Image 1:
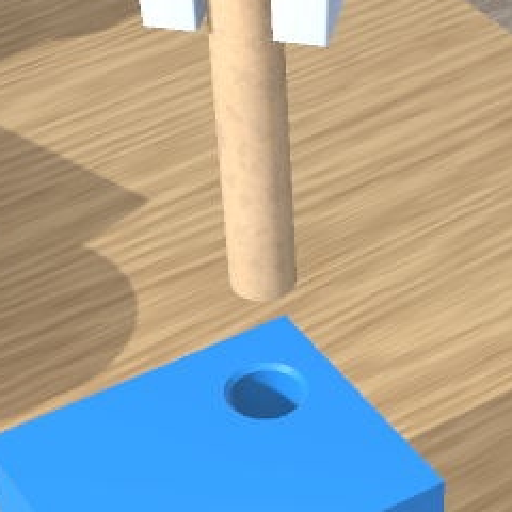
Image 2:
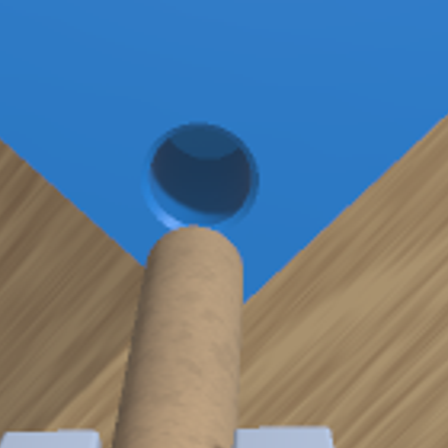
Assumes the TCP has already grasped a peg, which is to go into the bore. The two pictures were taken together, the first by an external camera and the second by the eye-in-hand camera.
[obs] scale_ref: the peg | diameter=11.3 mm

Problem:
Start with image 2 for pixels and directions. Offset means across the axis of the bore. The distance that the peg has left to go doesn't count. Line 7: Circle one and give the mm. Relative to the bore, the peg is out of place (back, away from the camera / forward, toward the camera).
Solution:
Back, away from the camera, 3.4 mm
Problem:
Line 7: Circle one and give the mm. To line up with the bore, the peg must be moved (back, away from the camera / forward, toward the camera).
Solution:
Forward, toward the camera, 3.4 mm
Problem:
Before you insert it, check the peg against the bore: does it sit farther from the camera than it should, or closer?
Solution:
Farther
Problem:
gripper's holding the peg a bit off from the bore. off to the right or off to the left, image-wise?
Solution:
to the right
